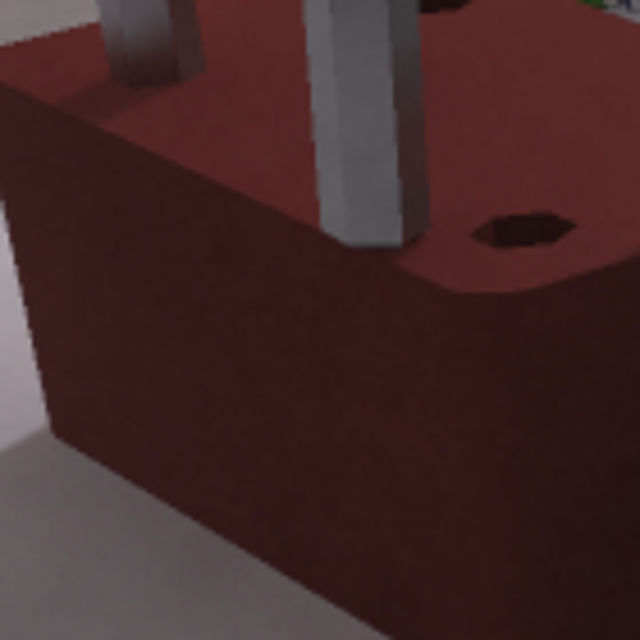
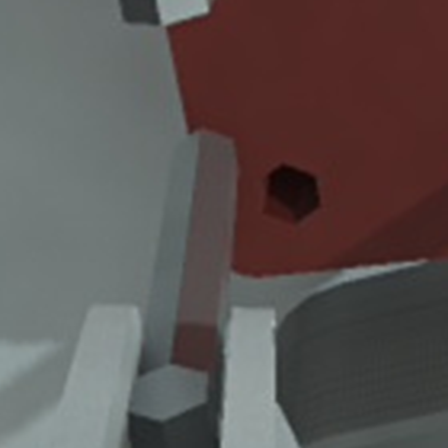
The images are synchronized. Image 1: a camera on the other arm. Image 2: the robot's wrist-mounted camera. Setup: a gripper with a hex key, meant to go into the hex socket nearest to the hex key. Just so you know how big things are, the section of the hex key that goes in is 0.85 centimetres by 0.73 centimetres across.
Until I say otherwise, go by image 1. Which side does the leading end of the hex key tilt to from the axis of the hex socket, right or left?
left
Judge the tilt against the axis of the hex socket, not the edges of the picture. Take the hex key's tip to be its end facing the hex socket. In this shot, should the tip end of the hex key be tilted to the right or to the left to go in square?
It should be tilted to the right.
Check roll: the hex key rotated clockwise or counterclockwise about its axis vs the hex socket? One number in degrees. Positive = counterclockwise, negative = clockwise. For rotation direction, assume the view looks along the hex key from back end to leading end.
-2
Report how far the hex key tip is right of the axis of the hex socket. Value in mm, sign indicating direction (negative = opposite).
-11.3
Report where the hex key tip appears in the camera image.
[376, 235]
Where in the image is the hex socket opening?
[522, 230]
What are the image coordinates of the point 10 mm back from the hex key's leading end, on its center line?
[367, 106]
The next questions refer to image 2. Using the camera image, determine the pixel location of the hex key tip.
[206, 156]
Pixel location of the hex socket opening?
[288, 194]
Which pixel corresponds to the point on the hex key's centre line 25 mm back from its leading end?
[194, 259]
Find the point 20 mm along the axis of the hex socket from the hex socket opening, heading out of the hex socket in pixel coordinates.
[274, 273]
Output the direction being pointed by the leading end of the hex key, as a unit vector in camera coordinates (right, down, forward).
[0.00, -0.45, 0.89]
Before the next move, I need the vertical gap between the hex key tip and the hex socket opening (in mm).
0.4
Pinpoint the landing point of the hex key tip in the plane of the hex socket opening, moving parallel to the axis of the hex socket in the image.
[207, 155]
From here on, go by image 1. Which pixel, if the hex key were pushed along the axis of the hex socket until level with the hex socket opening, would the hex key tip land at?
[377, 240]
